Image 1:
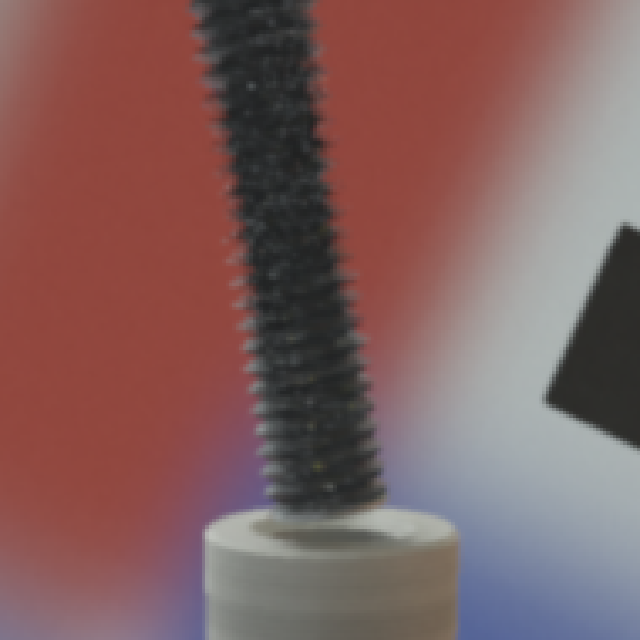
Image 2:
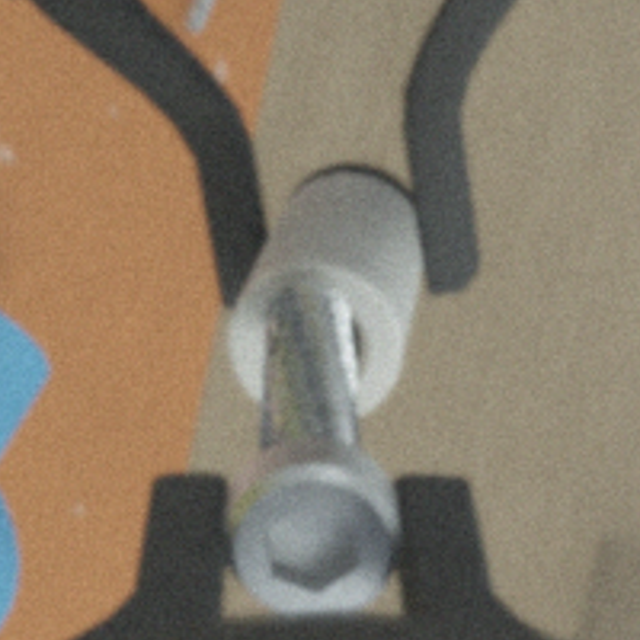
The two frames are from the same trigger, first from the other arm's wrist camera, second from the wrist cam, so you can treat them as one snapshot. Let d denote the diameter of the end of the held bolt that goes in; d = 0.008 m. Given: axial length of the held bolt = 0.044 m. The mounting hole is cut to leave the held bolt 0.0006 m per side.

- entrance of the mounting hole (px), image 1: (332, 526)
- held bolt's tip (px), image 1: (329, 510)
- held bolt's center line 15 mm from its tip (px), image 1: (292, 265)
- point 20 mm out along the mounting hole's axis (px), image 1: (334, 204)
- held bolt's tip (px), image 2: (306, 321)
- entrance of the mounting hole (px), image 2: (313, 347)
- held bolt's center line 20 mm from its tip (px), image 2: (309, 408)
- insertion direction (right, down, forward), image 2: [0.17, -0.45, 0.88]
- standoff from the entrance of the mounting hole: 1.7 mm
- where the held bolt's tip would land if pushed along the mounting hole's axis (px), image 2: (309, 314)
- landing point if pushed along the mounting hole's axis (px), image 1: (329, 536)
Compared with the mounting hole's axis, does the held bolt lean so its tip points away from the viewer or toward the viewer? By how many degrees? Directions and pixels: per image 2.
4.1 degrees away
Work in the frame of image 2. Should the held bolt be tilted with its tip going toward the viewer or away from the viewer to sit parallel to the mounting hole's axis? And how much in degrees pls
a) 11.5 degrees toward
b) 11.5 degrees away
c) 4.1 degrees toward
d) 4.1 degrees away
c
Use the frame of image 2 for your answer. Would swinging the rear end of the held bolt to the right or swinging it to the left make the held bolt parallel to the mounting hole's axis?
left
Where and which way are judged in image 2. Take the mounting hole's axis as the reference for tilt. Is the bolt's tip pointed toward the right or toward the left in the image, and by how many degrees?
Toward the left, 7.8°
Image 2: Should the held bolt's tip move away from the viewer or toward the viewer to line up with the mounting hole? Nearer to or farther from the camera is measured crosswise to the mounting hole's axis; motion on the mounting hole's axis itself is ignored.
away
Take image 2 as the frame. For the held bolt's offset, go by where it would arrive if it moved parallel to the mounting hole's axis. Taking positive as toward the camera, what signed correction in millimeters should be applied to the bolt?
-3.1 mm
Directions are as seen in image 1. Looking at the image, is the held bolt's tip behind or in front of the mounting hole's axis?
in front
